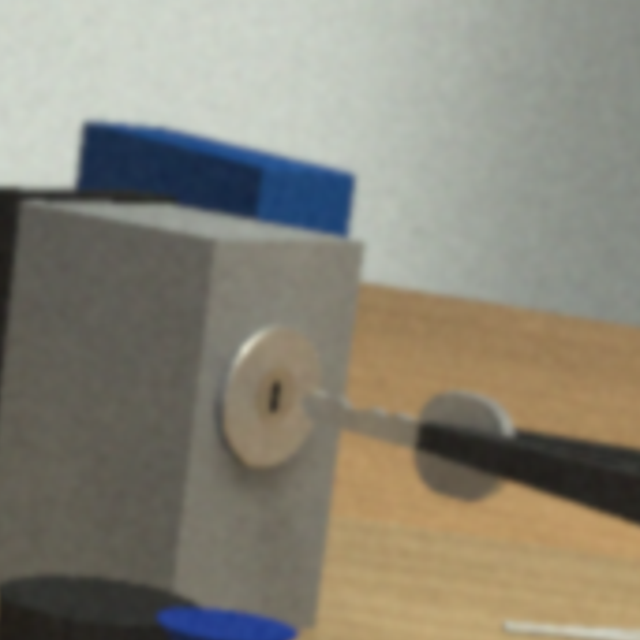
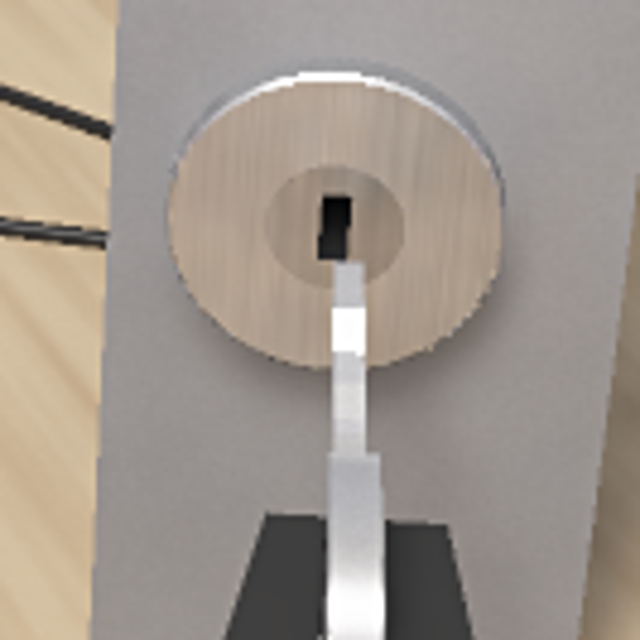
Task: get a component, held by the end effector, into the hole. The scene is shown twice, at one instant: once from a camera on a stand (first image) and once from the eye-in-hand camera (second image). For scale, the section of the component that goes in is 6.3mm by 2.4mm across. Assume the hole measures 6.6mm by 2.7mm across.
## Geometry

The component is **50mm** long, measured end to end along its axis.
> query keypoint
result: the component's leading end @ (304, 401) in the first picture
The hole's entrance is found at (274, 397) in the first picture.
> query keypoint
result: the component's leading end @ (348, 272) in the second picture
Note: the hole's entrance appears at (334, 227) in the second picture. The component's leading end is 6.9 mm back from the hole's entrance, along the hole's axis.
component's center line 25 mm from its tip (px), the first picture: (403, 429)
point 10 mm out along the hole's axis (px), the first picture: (311, 406)
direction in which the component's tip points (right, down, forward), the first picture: [-0.69, -0.22, 0.69]
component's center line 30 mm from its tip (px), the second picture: (349, 529)
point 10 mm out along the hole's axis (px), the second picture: (329, 295)
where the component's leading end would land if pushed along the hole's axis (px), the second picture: (350, 226)
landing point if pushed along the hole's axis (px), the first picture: (279, 395)

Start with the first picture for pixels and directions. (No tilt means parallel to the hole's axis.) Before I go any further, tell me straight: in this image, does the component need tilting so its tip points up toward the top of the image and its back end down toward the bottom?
No

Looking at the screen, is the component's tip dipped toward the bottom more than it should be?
No

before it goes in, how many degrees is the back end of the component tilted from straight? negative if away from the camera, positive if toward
-3°

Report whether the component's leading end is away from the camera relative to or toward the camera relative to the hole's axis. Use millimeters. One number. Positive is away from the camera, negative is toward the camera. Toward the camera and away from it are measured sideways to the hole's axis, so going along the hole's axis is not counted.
1.3

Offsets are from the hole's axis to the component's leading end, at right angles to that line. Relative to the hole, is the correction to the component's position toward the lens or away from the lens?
Toward the lens

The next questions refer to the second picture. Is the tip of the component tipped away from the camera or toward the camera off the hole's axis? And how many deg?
toward, 2 deg

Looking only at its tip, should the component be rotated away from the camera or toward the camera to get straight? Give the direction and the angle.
Away from the camera, 2°

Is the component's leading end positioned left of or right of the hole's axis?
right

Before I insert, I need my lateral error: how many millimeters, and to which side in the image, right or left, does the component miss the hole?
1.4 mm, right
